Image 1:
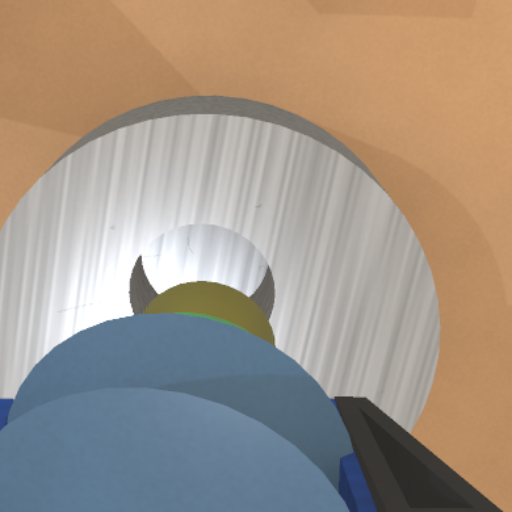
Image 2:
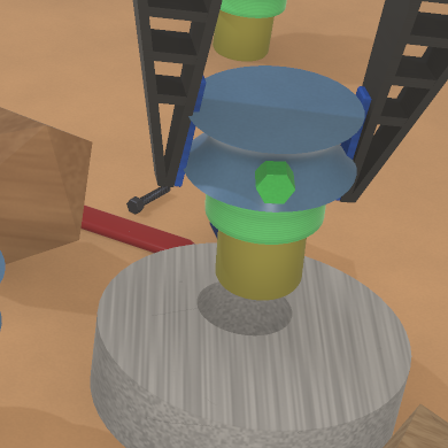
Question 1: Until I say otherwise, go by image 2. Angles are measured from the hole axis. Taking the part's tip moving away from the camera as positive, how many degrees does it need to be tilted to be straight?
-3°
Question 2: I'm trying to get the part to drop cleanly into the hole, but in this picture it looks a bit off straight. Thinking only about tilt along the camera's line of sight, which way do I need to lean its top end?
Away from the camera
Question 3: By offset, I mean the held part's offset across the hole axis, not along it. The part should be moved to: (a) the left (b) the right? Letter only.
a
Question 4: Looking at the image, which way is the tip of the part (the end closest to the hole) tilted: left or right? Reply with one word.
right
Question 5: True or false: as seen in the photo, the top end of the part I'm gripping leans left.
True
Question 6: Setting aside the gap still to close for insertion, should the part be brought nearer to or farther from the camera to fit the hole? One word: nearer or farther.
farther
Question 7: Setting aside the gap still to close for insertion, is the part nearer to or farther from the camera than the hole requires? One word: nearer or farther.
nearer
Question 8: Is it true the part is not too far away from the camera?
Yes
